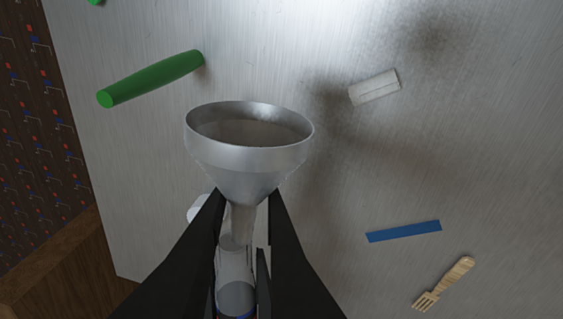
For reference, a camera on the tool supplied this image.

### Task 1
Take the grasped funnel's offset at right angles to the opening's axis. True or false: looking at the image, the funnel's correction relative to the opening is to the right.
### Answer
False
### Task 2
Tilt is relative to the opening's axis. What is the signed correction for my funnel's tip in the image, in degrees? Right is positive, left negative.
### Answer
5°
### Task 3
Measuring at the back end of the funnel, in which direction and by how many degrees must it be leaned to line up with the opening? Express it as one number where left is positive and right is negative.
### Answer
+5°
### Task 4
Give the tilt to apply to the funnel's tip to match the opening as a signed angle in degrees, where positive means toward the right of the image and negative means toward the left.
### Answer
+5°
